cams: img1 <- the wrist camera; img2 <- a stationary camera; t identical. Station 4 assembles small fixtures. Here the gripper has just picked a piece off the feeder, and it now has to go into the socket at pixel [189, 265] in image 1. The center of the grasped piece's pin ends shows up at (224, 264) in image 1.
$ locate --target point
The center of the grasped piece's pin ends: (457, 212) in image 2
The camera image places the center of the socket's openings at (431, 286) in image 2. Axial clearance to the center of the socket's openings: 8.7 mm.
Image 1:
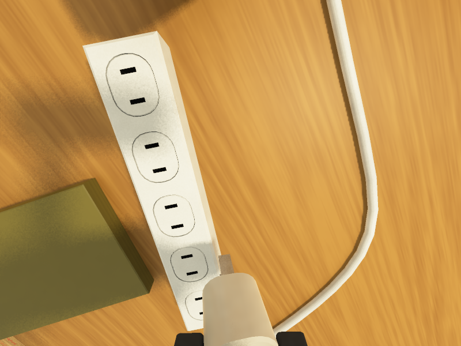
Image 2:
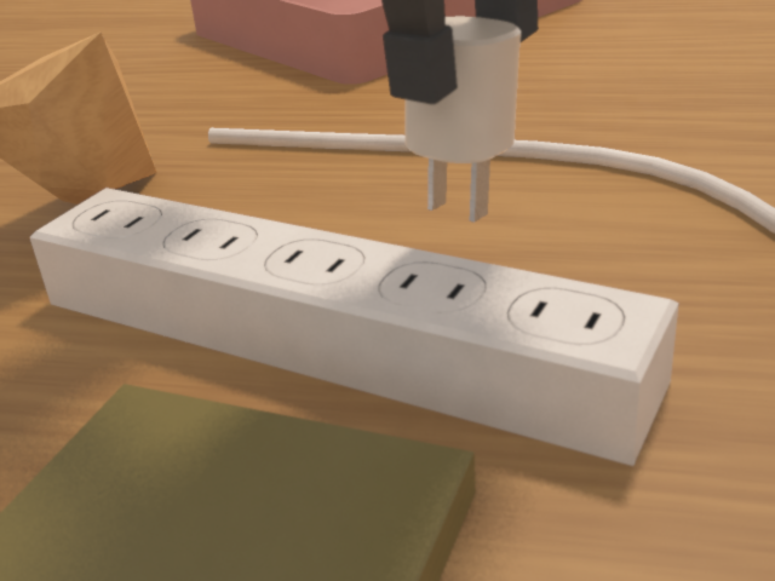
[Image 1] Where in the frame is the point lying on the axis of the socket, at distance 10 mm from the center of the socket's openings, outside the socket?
(187, 278)
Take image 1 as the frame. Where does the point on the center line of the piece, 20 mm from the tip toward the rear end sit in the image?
(230, 296)
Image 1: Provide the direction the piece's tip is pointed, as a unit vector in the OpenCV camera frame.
[-0.17, -0.30, 0.94]
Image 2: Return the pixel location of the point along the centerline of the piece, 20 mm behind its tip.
(459, 137)
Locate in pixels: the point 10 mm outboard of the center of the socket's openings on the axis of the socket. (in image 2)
(429, 250)
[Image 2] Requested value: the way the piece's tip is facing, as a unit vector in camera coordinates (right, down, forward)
[0.01, 0.89, 0.47]
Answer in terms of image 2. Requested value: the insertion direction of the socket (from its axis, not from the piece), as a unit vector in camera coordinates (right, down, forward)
[0.08, 0.84, 0.53]
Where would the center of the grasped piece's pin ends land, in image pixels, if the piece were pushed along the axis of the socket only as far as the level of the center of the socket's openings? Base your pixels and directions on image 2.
(458, 242)
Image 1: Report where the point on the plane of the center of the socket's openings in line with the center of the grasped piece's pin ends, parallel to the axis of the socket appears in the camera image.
(224, 254)
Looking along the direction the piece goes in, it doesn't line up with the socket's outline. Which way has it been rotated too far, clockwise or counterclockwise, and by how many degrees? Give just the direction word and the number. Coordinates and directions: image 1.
clockwise 9
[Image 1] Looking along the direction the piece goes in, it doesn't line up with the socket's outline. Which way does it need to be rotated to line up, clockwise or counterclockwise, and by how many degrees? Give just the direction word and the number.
counterclockwise 9
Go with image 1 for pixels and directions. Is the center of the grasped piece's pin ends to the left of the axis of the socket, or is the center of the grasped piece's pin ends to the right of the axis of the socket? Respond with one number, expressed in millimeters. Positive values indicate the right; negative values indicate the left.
20
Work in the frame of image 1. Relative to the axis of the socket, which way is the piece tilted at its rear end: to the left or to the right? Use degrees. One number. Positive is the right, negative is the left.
6
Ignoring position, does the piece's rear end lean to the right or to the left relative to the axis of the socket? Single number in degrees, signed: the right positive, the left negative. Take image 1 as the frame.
6
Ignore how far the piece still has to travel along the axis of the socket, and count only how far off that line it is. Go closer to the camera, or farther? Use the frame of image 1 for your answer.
Farther.
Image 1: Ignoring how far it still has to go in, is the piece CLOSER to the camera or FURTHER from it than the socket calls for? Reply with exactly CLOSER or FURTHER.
CLOSER
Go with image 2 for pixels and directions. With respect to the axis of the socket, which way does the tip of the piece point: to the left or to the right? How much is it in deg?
4 degrees left
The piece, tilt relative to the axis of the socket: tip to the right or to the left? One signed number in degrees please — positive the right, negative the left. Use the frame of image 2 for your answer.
-4
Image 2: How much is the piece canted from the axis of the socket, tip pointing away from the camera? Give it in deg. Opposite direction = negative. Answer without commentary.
-5
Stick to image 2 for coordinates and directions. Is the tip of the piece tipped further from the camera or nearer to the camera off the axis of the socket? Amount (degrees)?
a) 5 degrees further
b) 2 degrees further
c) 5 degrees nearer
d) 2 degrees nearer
c
